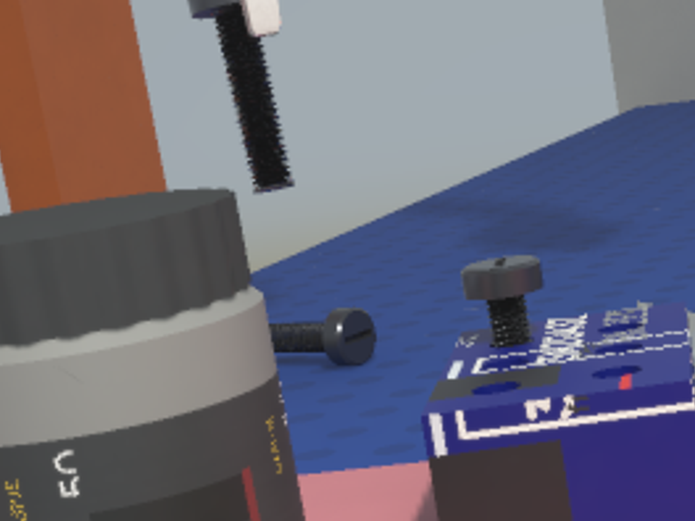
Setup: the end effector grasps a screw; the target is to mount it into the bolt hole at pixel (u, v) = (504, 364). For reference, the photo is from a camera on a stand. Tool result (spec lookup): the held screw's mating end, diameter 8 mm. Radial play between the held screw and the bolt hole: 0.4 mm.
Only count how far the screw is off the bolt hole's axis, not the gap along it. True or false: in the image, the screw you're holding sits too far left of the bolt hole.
True
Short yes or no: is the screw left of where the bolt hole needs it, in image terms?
Yes
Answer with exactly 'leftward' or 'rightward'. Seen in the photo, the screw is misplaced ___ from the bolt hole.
leftward
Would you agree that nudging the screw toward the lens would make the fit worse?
No
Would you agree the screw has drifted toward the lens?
No
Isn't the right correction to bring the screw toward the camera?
Yes
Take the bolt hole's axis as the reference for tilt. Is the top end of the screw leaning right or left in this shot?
Left.
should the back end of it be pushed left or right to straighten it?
right
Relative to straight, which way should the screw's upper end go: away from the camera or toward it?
Its upper end should go toward the camera.
